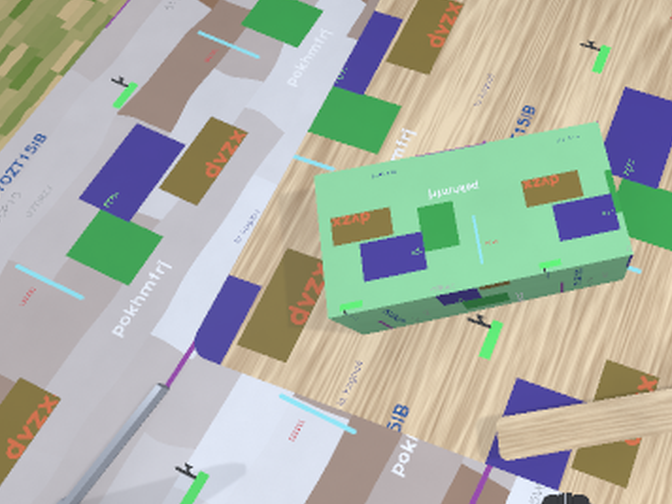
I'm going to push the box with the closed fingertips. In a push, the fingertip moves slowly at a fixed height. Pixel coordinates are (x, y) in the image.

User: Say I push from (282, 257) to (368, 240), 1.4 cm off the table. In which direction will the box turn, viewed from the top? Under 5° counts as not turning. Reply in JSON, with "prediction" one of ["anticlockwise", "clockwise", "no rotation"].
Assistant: {"prediction": "no rotation"}
